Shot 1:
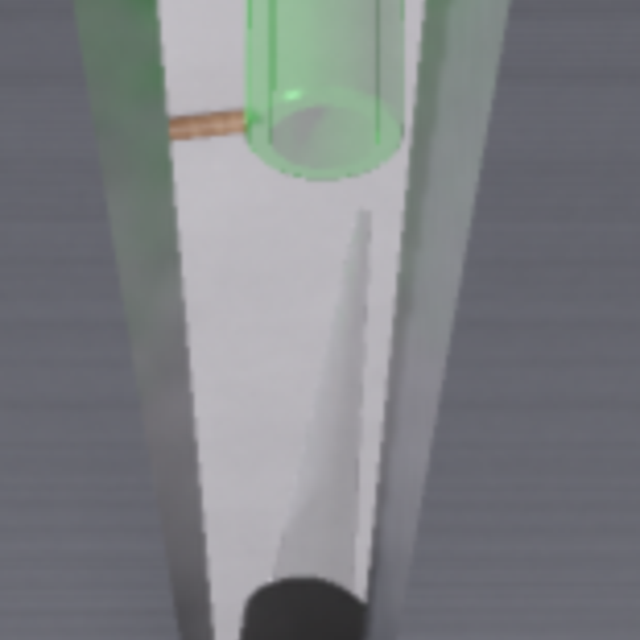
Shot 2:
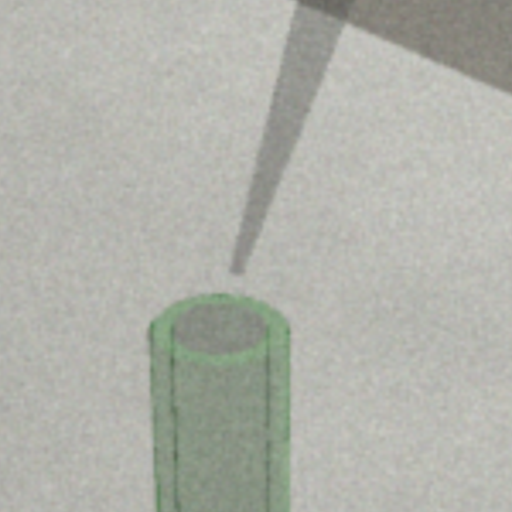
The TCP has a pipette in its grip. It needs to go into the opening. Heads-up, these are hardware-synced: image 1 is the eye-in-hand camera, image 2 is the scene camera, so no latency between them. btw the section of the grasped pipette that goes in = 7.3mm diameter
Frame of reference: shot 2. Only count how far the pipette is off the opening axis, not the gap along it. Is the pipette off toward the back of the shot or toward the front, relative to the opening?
Toward the front
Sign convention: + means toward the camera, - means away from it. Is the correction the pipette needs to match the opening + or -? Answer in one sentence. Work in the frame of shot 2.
The correction is -.
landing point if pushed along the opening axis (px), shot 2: (237, 347)
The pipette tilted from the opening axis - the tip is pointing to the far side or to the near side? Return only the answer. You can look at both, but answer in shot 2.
near side
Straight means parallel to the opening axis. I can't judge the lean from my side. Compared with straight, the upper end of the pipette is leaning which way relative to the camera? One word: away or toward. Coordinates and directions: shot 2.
away
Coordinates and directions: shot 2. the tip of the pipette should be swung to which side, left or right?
right
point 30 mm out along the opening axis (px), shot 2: (212, 77)
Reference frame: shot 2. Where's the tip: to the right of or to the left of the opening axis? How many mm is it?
right, 1.9 mm
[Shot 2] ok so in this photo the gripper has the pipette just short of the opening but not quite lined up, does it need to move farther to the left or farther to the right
farther to the left
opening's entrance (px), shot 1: (324, 138)
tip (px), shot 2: (235, 272)
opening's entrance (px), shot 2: (218, 328)
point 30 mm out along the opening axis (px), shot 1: (324, 433)
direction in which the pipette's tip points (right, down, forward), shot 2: [-0.29, 0.83, 0.48]
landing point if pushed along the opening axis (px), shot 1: (364, 124)
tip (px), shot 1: (364, 215)
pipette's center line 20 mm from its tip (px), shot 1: (341, 376)
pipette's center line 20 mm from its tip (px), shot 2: (291, 100)
